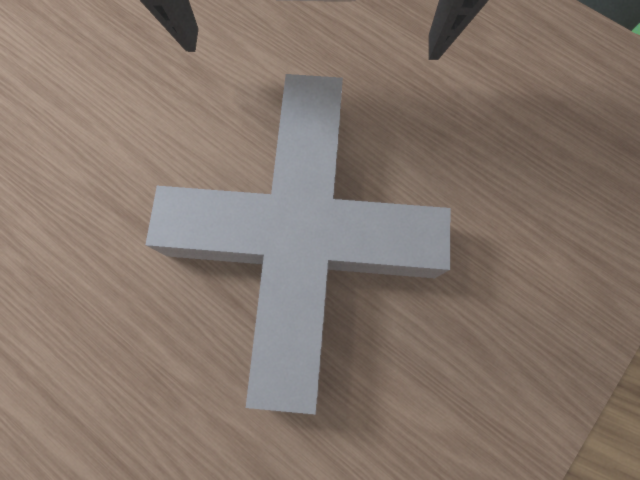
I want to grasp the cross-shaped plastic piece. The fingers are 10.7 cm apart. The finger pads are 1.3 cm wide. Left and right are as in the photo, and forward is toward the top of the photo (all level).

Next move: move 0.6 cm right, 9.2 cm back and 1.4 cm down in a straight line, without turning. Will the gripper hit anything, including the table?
Yes
